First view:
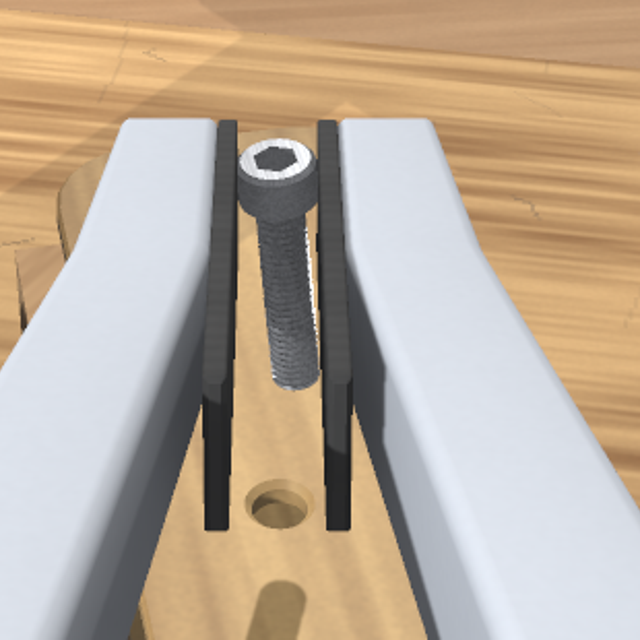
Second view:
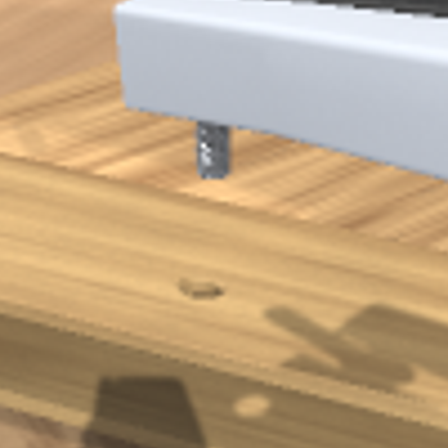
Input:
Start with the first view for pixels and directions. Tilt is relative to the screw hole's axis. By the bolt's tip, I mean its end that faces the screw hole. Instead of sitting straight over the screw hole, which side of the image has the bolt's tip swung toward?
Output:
Right
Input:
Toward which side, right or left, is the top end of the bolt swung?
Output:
left
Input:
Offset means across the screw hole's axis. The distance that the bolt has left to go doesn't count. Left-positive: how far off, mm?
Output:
-1.3 mm
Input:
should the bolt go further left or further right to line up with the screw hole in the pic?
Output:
further left
